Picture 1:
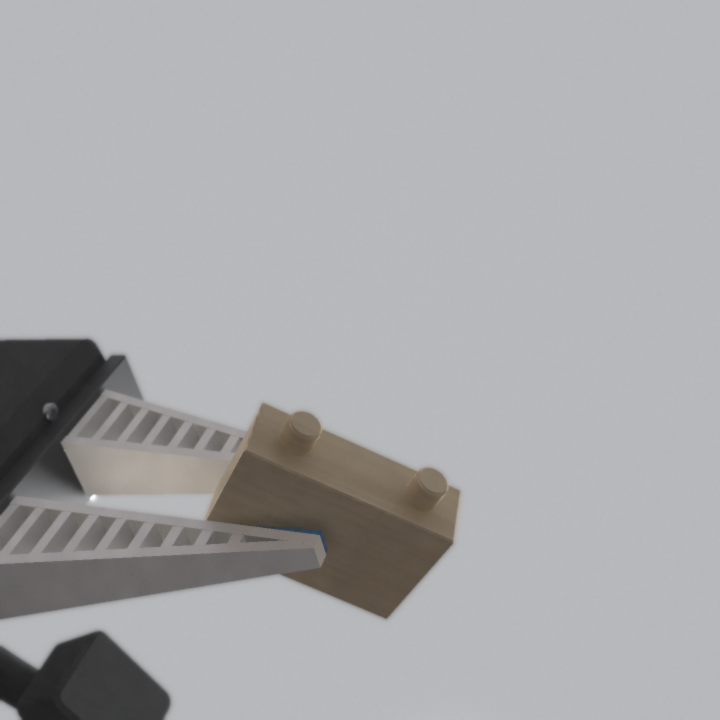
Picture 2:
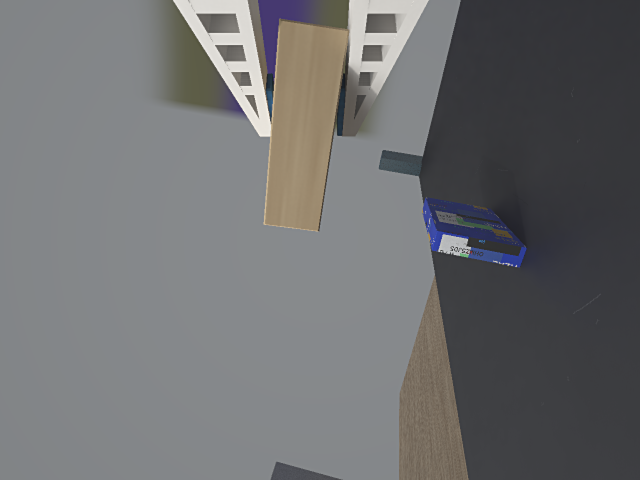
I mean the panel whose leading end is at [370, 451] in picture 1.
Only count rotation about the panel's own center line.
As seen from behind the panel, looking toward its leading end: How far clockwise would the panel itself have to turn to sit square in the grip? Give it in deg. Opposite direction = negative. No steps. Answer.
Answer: -8
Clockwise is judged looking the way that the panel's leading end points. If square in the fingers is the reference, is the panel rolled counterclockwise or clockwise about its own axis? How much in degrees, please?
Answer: 8 degrees clockwise
